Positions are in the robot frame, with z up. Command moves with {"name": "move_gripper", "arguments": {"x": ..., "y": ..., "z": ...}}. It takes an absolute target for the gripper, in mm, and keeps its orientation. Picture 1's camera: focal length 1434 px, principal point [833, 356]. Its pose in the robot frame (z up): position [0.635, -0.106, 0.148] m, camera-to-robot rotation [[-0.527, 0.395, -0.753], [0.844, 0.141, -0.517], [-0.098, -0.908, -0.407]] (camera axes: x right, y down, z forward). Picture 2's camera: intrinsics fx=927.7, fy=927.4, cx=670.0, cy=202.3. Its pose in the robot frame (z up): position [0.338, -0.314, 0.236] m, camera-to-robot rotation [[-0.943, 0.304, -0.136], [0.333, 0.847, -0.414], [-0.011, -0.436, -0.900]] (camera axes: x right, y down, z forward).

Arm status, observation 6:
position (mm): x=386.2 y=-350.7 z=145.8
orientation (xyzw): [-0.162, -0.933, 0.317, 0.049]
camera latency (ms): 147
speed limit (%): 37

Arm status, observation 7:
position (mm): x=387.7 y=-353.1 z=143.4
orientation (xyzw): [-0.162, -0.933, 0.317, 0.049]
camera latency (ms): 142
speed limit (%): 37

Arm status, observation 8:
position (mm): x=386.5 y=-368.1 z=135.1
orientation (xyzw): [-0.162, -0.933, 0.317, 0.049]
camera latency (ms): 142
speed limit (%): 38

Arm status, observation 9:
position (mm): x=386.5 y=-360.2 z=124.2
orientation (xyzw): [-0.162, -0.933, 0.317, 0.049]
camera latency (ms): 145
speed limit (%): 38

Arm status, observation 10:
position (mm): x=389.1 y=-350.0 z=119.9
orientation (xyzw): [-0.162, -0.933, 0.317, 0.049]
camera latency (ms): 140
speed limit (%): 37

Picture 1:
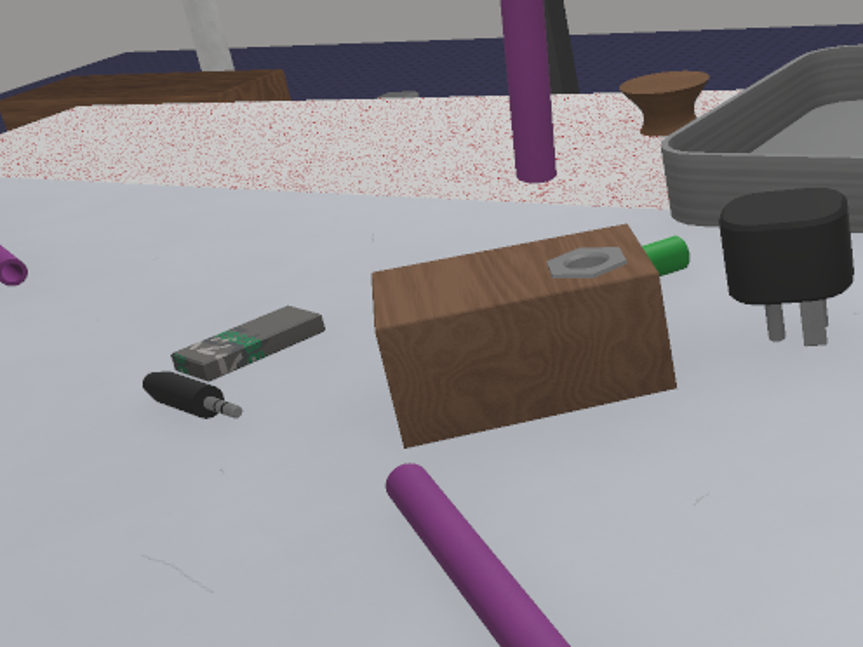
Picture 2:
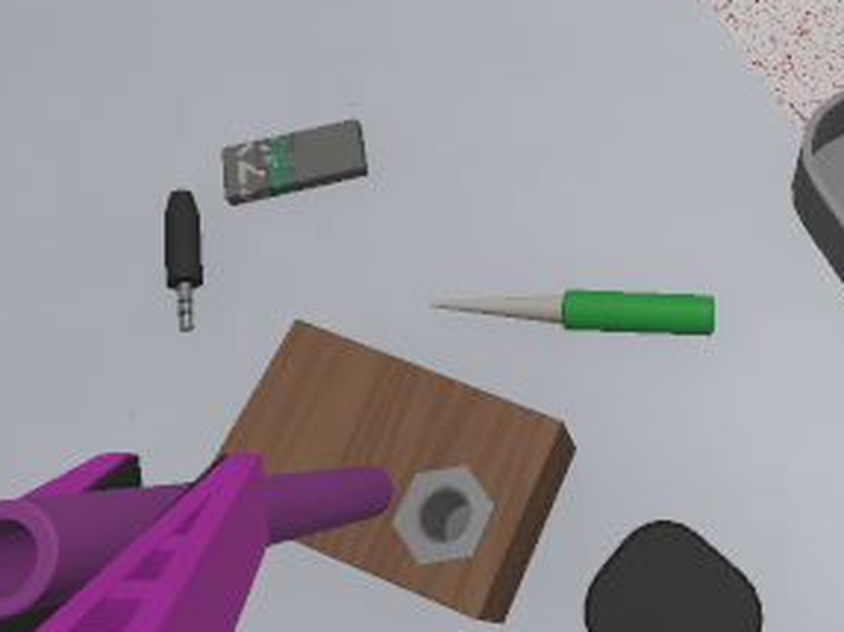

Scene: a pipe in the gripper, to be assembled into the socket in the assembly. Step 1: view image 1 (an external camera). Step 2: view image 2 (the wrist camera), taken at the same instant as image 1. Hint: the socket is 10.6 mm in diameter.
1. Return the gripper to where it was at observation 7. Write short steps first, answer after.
Now at x=389.1 y=-350.0 z=119.9
Move by x=-1.4 y=-3.1 z=23.5
x: 389.1 - 1.4 = 387.7
y: -350.0 - 3.1 = -353.1
z: 119.9 + 23.5 = 143.4
So: {"name": "move_gripper", "arguments": {"x": 387.7, "y": -353.1, "z": 143.4}}
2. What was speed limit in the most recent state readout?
37%
